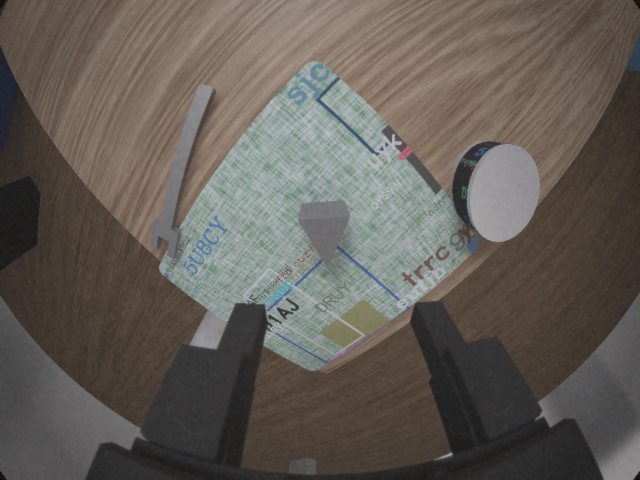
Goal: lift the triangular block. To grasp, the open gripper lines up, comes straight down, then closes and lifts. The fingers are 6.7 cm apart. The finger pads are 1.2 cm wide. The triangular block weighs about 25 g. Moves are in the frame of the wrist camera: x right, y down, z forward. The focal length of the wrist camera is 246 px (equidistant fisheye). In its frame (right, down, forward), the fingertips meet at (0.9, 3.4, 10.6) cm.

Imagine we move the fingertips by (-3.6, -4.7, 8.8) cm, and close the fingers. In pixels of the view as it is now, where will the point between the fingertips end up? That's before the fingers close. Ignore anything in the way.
(286, 223)

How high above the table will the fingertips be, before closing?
1.3 cm

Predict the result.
A finger hits the triangular block on the way in.
